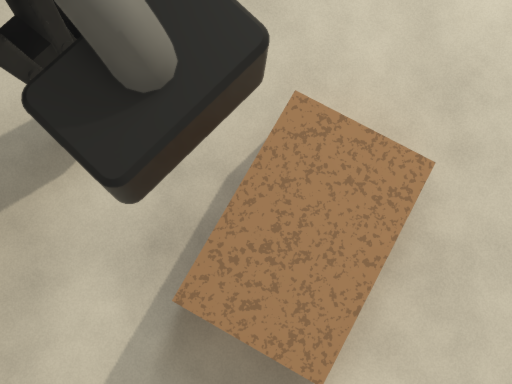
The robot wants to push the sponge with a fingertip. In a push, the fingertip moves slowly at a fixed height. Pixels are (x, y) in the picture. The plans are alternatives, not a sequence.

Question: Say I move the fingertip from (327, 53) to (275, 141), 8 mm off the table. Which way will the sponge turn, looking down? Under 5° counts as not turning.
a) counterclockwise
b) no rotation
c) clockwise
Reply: a

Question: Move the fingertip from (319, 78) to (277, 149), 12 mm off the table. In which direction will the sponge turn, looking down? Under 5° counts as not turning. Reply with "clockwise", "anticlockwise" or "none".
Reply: anticlockwise

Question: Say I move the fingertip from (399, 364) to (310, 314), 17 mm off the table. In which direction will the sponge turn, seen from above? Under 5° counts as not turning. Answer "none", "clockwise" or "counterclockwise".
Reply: clockwise

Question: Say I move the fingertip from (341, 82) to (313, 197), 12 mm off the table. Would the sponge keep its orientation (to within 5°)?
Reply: Yes.
